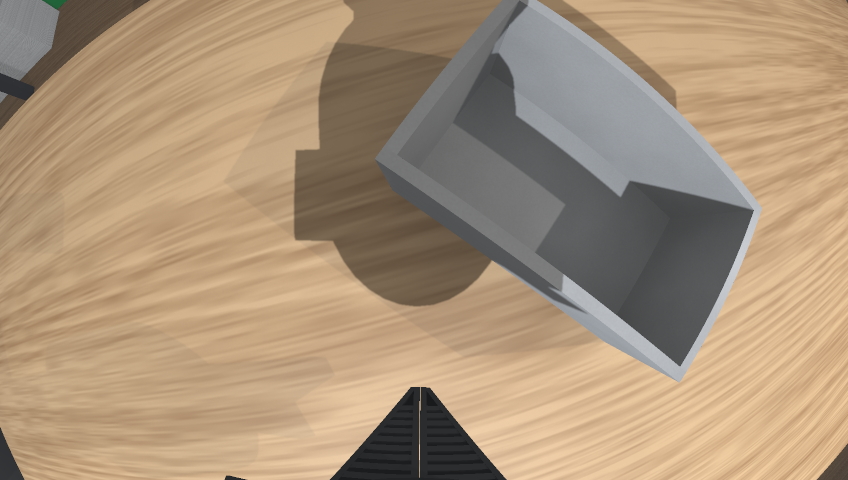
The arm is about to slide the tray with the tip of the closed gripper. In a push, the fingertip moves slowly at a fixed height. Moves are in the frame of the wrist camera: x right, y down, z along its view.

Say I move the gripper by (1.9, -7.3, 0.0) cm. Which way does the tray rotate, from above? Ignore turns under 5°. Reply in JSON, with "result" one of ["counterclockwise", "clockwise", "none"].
{"result": "clockwise"}

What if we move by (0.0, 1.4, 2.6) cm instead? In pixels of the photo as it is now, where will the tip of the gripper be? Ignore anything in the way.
(420, 400)

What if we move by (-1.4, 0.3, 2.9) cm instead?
(386, 371)
